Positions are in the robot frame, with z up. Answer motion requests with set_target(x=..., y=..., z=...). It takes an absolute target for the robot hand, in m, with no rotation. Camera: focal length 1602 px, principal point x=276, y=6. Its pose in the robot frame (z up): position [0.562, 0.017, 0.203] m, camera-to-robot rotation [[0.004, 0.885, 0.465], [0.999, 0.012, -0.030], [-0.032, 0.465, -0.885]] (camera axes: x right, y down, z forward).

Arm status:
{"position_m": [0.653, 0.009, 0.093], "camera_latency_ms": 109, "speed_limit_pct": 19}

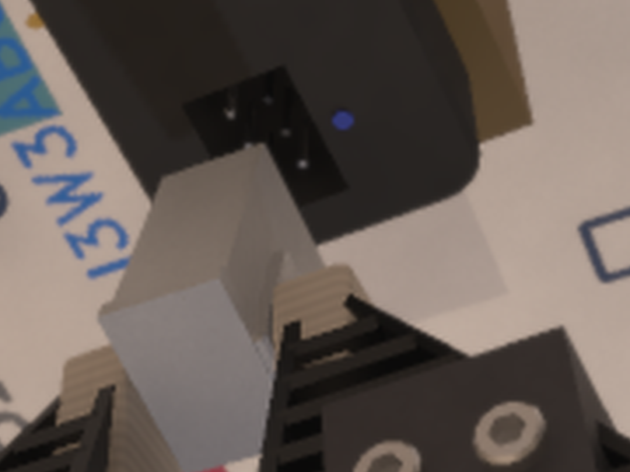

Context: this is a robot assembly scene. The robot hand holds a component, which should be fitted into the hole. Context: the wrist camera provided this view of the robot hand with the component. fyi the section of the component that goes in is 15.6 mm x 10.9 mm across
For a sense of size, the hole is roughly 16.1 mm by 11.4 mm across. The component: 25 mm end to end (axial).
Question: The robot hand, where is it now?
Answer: [0.653, 0.009, 0.093]

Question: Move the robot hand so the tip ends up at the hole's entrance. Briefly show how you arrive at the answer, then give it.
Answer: Now at [0.653, 0.009, 0.093]
Move by [-0.003, 0.002, -0.009]
x: 0.653 - 0.003 = 0.650
y: 0.009 + 0.002 = 0.011
z: 0.093 - 0.009 = 0.084
Final answer: set_target(x=0.650, y=0.011, z=0.084)
